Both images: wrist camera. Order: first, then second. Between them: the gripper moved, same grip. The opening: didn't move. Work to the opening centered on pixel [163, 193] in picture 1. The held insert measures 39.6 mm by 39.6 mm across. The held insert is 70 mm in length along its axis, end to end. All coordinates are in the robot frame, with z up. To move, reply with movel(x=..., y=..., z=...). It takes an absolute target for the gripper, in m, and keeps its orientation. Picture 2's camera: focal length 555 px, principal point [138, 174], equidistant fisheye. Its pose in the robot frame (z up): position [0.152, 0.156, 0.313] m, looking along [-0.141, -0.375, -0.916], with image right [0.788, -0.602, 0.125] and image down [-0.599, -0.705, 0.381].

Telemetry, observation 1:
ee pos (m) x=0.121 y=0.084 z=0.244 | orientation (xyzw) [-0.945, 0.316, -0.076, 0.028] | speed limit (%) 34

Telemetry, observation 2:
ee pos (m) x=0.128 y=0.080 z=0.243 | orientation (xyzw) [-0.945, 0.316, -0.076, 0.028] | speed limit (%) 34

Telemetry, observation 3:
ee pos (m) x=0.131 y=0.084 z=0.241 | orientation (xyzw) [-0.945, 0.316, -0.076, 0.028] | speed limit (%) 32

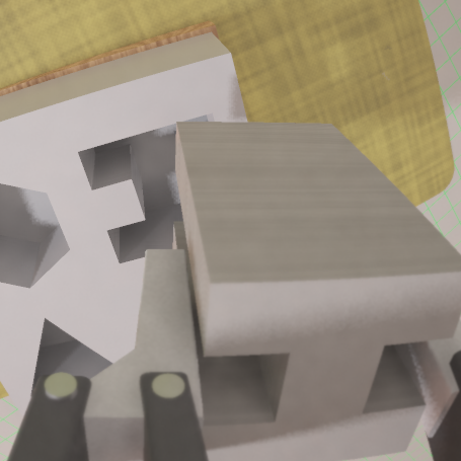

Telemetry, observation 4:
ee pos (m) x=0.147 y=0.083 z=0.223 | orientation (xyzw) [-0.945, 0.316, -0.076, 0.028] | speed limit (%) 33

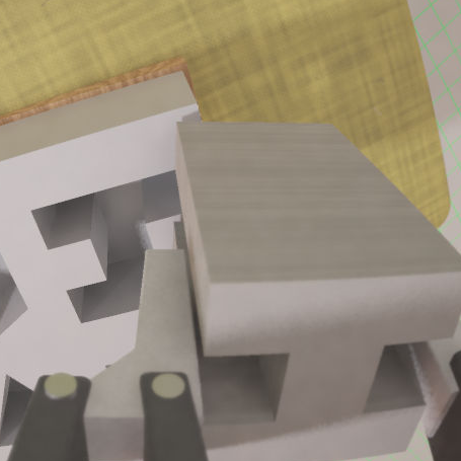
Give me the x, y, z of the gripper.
x=0.147 y=0.083 z=0.223
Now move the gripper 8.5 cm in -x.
movel(x=0.062, y=0.083, z=0.223)
